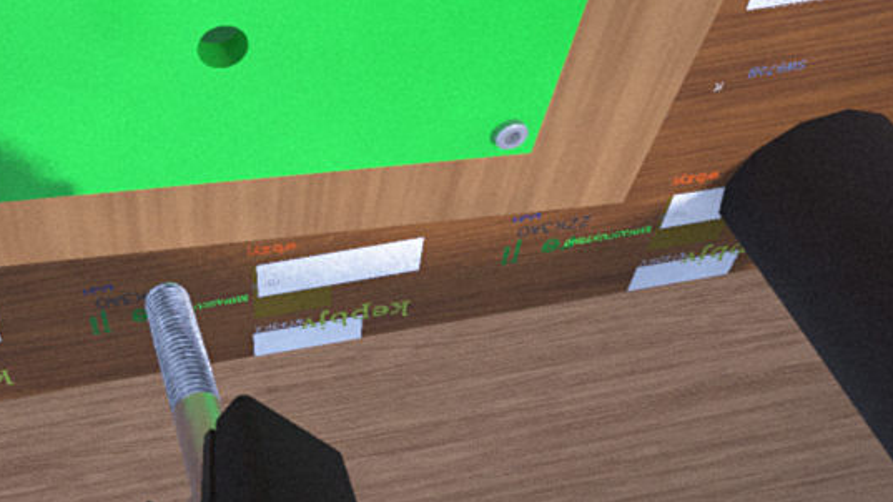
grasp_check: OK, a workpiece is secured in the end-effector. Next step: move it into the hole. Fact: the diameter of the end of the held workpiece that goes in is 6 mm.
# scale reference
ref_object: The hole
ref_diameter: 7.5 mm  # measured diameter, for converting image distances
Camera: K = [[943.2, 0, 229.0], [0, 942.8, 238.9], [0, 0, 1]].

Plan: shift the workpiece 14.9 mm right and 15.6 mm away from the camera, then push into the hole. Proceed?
Not yet. That move goes the wrong way. Tilt the workpiece's tail end 5° left and 15° away from the camera, pivoting on its leading end. Shift the workpiece 14.9 mm right and 15.6 mm toward the camera. Then push it straight in.
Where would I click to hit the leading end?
[166, 299]
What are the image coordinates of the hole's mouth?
[222, 47]
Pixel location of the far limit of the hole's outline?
[226, 67]
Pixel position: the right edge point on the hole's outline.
[248, 42]
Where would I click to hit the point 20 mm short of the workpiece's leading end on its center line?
[194, 399]
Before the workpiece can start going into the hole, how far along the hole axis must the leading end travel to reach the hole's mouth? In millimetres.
30.6 mm
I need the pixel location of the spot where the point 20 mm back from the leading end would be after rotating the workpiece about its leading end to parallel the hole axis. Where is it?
[187, 429]
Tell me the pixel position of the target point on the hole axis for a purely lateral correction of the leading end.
[264, 198]
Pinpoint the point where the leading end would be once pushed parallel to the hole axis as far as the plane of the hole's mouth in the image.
[141, 146]
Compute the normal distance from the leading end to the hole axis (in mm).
21.5 mm
